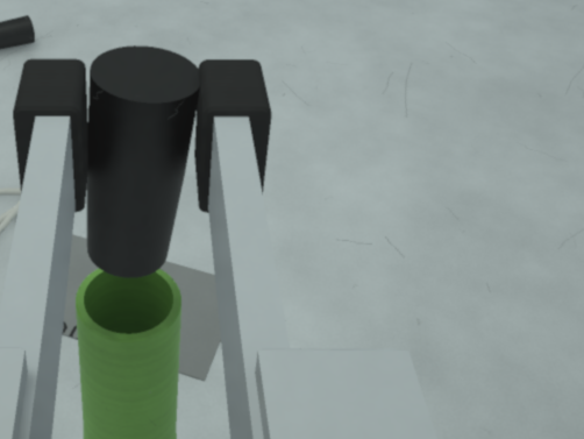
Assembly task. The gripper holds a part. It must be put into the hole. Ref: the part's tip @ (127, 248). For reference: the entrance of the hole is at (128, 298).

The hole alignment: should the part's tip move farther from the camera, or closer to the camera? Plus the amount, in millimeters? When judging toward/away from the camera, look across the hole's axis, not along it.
0 mm
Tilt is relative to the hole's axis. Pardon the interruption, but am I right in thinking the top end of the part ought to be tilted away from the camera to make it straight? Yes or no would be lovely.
No
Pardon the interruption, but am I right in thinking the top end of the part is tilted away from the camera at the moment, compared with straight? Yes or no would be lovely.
Yes
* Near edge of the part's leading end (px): (127, 277)
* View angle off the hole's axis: 42°
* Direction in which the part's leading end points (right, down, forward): [-0.08, 0.84, 0.54]
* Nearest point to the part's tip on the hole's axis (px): (128, 248)
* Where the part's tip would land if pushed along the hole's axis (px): (128, 298)
